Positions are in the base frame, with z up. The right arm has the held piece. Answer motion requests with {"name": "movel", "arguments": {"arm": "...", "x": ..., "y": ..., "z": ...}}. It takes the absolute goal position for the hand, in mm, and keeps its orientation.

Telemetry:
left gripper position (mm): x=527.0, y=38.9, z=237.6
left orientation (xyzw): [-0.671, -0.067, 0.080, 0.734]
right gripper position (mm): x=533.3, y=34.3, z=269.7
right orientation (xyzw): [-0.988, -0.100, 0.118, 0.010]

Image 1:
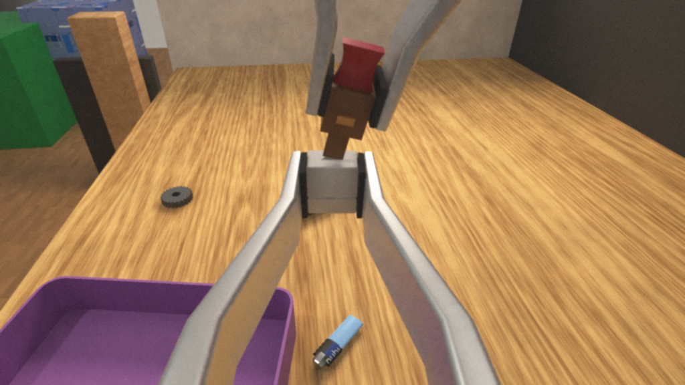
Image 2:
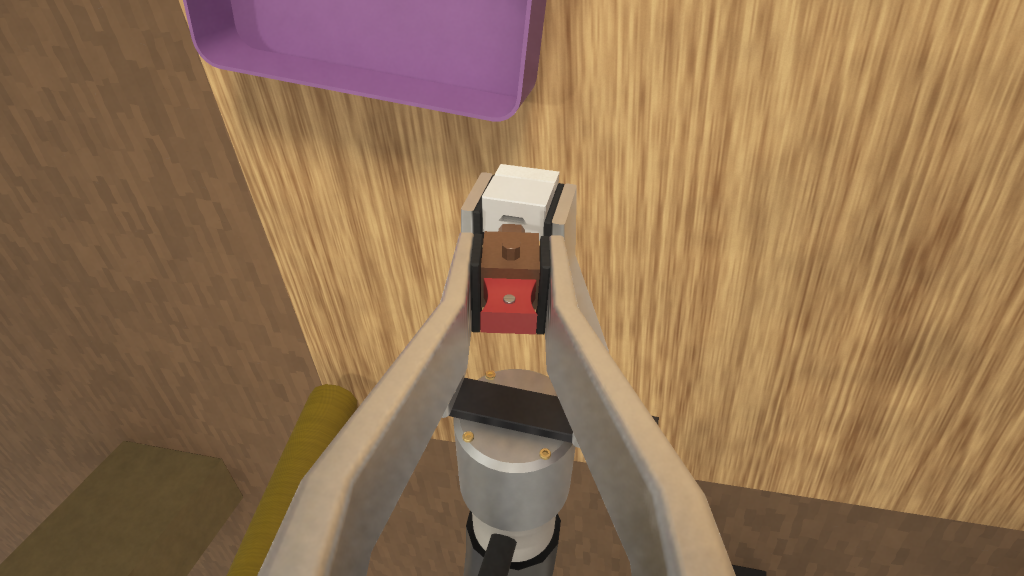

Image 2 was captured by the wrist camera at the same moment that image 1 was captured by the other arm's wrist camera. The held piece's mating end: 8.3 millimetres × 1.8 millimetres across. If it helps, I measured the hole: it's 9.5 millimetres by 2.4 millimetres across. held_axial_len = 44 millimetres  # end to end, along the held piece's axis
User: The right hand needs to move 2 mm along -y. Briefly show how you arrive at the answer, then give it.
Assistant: Now at x=533.3, y=34.3, z=269.7
Move by x=0.0, y=-2.0, z=0.0
x: 533.3 + 0.0 = 533.3
y: 34.3 - 2.0 = 32.3
z: 269.7 + 0.0 = 269.7
Final answer: {"name": "movel", "arguments": {"arm": "right", "x": 533.3, "y": 32.3, "z": 269.7}}
